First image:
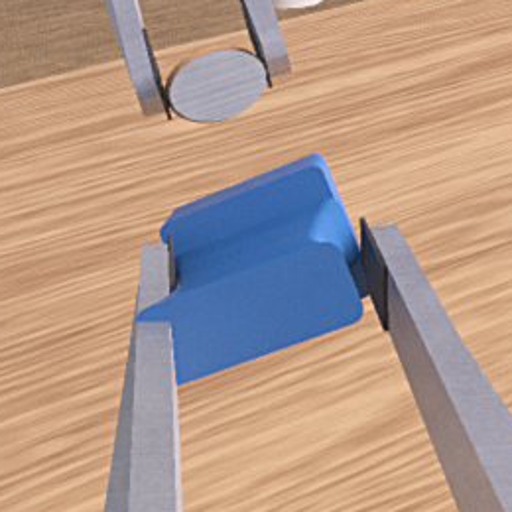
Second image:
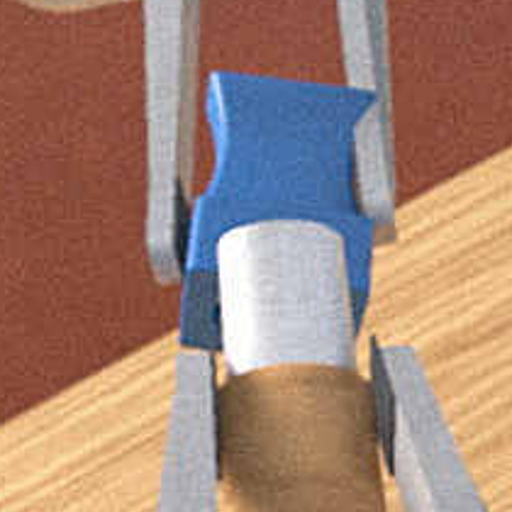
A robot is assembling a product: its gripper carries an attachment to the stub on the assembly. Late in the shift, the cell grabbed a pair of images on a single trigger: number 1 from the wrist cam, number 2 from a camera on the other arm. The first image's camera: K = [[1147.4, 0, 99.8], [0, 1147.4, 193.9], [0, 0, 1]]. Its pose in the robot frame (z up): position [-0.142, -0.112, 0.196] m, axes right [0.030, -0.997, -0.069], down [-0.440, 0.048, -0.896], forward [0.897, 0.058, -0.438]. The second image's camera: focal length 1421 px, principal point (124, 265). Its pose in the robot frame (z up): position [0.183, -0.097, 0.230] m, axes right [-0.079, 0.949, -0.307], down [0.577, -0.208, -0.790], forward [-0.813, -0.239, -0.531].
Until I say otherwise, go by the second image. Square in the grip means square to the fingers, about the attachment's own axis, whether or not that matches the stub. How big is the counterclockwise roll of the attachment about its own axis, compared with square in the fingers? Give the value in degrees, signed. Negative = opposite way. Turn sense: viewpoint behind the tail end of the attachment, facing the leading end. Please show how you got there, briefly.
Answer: Across its leading end, its midline runs from (181, 309) to (359, 333)
Square in the fingers, that would run from (184, 325) to (360, 317)
So it's rolled about 18° counterclockwise
Final answer: 18
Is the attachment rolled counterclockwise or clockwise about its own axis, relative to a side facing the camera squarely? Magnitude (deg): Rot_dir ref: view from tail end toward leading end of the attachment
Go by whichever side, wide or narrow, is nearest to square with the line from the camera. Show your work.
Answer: Across its leading end, its midline runs from (181, 309) to (359, 333)
Square to the camera, that would run from (181, 312) to (360, 330)
So it's rolled about 4° counterclockwise
Final answer: 4 degrees counterclockwise
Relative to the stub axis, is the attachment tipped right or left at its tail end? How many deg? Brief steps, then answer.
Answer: Leading end at (270, 321)
30 mm back along its center line: (285, 164)
If it were straight, that would be at (256, 160)
The difference has a component of 27.8 px right
At about 6.41 px/mm, that's 27.8 / 6.41 = 4.3 mm
Its tail end leans asin(4.3 / 30) = 8° that way, so its leading end points left
Final answer: 8 degrees right
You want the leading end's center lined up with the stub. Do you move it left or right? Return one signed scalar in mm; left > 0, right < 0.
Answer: -2.2
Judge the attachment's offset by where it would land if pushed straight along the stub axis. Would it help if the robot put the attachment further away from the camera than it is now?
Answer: No
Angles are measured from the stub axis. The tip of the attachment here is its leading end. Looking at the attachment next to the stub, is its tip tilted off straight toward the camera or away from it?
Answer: Its tip is tilted off toward the camera.
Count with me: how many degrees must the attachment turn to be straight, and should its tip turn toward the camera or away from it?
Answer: 2 degrees, away from the camera.
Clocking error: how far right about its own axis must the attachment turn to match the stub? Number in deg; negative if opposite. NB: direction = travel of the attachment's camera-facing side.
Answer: -5
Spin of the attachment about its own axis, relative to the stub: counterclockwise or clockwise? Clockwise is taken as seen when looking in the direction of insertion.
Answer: Counterclockwise
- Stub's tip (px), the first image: (217, 85)
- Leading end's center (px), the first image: (269, 241)
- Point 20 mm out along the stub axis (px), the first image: (221, 87)
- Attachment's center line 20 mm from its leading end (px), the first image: (260, 271)
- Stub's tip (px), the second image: (280, 246)
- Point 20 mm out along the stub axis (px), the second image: (269, 127)
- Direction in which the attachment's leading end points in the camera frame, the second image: [-0.14, 0.80, -0.58]
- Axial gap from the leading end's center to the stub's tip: 5.3 mm
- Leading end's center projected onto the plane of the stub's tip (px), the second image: (273, 352)
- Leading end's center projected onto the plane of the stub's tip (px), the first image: (266, 236)
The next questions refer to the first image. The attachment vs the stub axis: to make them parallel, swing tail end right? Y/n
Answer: Yes
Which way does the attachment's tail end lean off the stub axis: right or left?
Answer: Left
